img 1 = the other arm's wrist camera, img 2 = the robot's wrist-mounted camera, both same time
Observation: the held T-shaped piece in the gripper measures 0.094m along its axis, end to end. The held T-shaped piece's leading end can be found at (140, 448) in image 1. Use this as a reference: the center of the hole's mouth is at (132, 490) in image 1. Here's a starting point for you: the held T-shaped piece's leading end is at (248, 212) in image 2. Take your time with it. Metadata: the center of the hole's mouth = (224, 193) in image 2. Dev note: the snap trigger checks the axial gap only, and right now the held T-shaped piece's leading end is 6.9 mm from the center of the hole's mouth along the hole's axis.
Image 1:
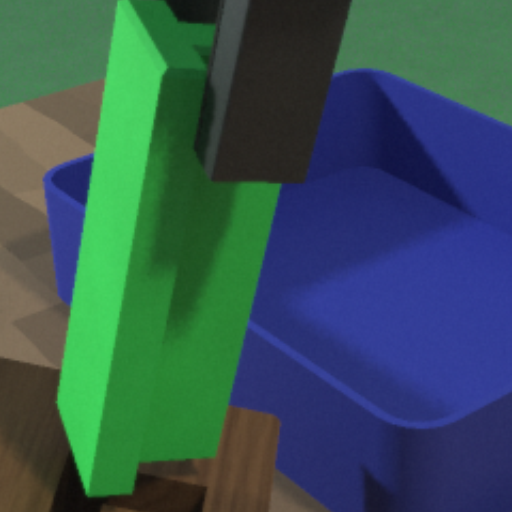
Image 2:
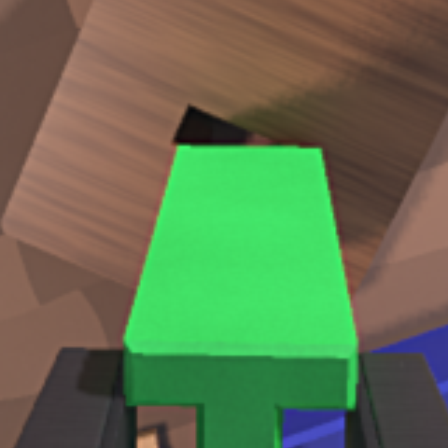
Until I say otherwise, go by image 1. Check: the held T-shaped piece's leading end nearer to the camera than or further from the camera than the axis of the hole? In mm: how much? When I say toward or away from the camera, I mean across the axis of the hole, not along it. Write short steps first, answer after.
Image 1: tip at (140, 448), hole at (132, 490)
Image 2: tip at (248, 212), hole at (224, 193)
Let g be the gap along the axis, d the offset away from image 1's camera, and s the offset to the right in image 1
s ≈ -0.1 mm
In image 1 it looks 9.0 mm out along the axis: 0.76 g + 0.65 d = 9.0
In image 2 it looks 5.6 mm across the axis (right is positive): 0.96 d - 0.29 s = 5.6
Solving: g = 6.9 mm, d = 5.8 mm
Answer: Further, 5.8 mm
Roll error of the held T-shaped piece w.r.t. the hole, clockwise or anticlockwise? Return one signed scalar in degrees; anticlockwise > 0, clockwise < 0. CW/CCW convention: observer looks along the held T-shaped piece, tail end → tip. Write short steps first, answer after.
Across its tip, its midline runs from (76, 451) to (201, 444)
Matched to the hole, that would run from (76, 434) to (203, 461)
So it's rolled about 24° anticlockwise
Answer: 24
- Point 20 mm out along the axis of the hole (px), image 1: (146, 416)
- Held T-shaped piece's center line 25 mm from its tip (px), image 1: (159, 353)
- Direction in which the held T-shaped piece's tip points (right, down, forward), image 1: [-0.22, 0.80, 0.55]
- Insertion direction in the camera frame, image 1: [-0.21, 0.81, 0.55]
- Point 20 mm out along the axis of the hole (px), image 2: (221, 223)
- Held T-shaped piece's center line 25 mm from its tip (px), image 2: (246, 255)
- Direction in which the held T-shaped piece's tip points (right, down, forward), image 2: [0.05, -0.23, 0.97]
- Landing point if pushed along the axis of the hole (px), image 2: (248, 202)
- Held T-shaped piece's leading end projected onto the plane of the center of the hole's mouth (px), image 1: (135, 472)
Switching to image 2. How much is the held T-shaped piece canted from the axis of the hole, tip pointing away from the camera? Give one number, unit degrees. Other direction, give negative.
0
